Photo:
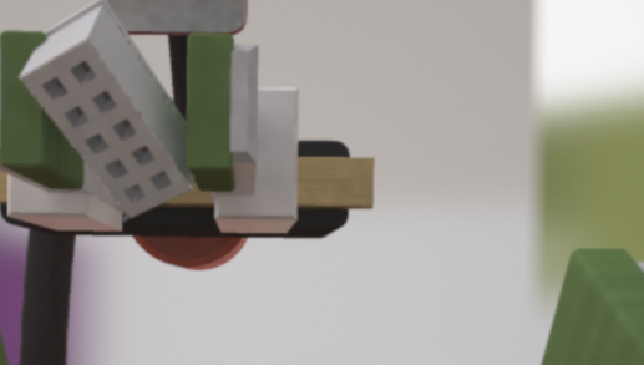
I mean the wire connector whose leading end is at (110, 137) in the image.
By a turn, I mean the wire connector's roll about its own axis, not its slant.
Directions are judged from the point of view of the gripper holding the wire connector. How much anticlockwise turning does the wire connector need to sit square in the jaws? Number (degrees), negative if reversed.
29
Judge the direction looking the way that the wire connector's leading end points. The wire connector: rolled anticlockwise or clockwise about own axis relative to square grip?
Clockwise
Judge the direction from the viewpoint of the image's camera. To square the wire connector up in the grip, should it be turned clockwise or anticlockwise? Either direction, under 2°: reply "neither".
Clockwise
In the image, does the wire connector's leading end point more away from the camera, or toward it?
Toward
